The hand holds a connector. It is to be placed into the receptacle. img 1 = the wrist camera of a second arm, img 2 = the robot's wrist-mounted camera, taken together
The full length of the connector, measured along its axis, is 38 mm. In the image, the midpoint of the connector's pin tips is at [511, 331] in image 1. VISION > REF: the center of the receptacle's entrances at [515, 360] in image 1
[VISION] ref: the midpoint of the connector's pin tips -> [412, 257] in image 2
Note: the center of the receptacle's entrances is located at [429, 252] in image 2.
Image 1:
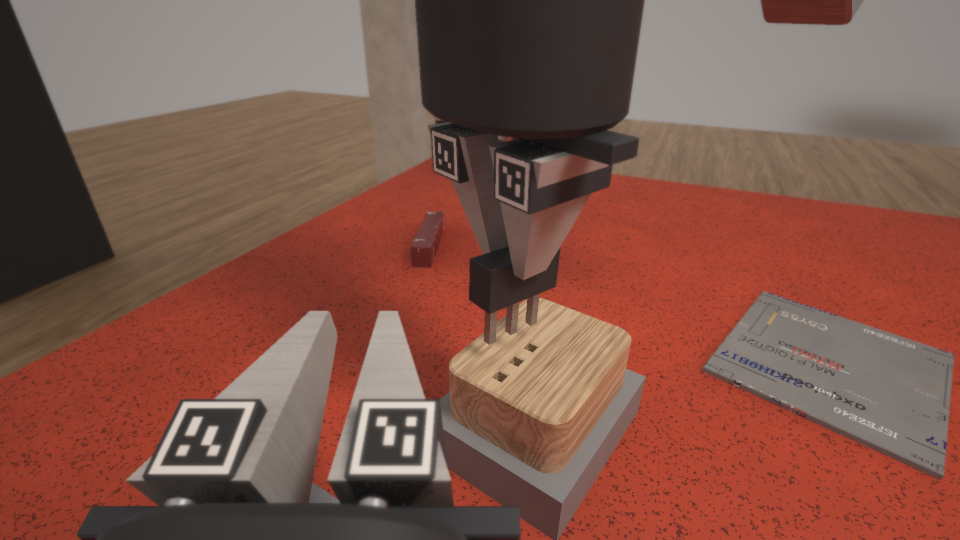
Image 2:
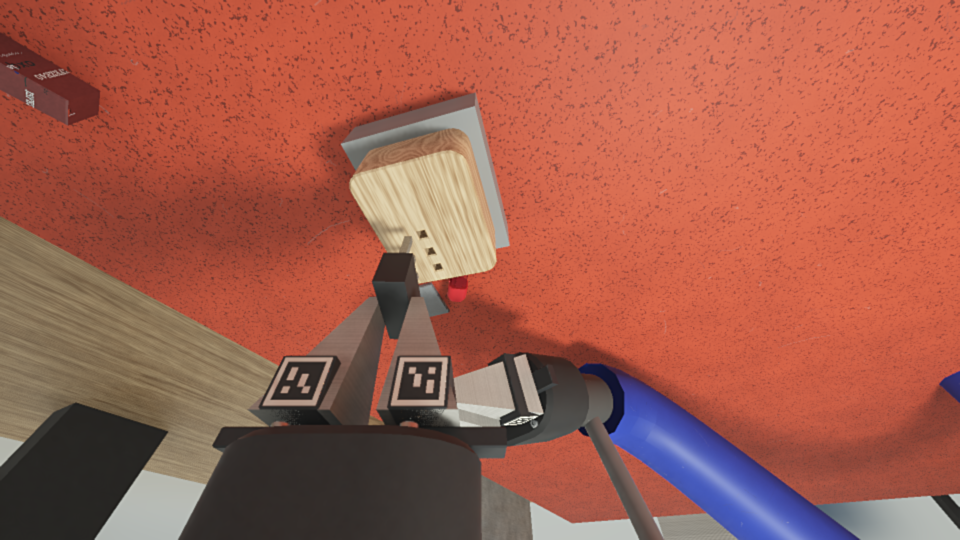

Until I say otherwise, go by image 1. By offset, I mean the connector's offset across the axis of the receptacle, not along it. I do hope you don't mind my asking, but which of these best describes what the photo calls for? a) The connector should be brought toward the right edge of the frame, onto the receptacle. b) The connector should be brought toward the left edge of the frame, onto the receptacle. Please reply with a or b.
a

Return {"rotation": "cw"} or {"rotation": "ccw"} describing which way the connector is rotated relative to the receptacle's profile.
{"rotation": "cw"}

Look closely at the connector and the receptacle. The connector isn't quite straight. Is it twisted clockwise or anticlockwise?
clockwise

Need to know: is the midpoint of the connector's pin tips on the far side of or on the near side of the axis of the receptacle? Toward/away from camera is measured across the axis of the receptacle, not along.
far side

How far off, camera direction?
8 mm too far from the camera.

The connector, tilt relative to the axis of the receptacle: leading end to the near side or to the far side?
near side

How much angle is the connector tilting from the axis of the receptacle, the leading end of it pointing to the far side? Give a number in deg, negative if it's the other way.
-2

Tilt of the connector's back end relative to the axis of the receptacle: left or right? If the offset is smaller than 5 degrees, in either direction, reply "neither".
neither
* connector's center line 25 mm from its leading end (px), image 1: [514, 281]
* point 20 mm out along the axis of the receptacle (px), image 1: [518, 321]
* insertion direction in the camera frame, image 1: [-0.01, 0.88, 0.48]
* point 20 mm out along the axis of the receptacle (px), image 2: [425, 277]
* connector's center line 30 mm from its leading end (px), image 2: [400, 299]
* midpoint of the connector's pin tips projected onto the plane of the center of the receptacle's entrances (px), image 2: [414, 246]
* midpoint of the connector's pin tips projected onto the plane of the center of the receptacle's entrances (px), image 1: [510, 348]
